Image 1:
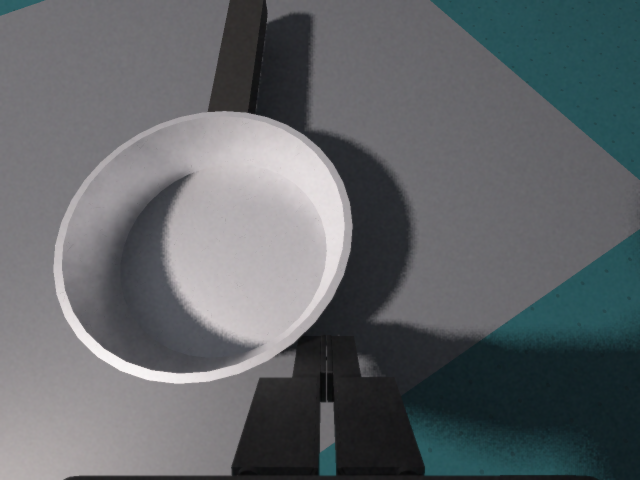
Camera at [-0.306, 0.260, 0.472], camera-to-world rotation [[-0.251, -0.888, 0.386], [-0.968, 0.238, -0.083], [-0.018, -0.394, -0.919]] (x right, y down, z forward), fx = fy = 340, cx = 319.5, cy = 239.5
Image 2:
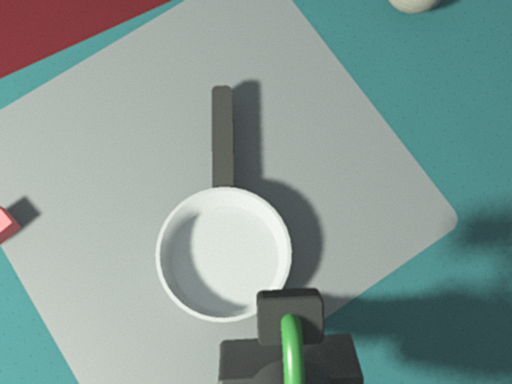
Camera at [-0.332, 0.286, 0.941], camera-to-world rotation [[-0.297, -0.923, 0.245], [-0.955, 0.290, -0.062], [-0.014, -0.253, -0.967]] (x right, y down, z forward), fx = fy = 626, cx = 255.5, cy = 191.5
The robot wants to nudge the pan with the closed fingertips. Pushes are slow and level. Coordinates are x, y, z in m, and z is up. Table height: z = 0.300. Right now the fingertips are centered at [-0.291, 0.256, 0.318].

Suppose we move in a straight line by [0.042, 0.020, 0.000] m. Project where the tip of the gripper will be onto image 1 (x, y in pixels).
[263, 270]

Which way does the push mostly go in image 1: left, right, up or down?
up

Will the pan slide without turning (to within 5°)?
Yes.
